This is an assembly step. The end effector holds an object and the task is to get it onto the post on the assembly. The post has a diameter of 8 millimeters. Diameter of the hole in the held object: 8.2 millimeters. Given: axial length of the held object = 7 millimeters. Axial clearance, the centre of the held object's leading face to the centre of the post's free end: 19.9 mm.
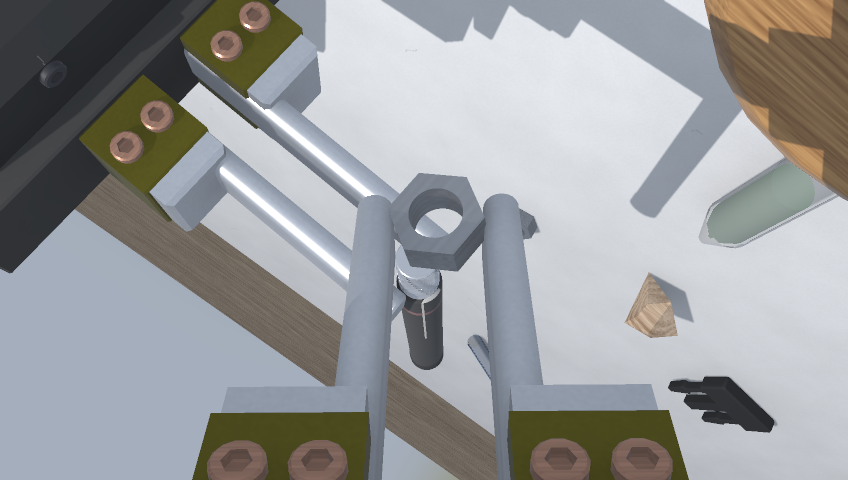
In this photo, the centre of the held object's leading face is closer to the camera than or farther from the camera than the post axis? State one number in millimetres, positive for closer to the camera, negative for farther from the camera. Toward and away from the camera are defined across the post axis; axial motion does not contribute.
+1.9
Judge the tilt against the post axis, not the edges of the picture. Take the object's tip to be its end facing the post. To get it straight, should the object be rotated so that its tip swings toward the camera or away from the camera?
Away from the camera
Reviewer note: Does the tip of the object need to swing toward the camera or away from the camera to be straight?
The tip needs to swing 7° away from the camera.
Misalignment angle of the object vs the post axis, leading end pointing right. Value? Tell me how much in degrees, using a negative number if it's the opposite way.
+6
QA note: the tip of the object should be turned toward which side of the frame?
Left
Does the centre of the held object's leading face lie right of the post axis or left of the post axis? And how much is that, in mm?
4.3 mm right
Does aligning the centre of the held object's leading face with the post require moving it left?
yes
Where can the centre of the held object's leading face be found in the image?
(441, 232)
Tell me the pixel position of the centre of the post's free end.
(416, 258)
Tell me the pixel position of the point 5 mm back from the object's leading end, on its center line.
(437, 218)
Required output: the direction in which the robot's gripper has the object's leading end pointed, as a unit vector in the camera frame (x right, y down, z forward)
[0.14, 0.41, 0.90]
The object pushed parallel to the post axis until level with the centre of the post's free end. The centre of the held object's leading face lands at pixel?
(441, 267)
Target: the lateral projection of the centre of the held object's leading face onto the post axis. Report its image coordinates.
(413, 221)
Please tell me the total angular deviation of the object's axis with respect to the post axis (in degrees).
10
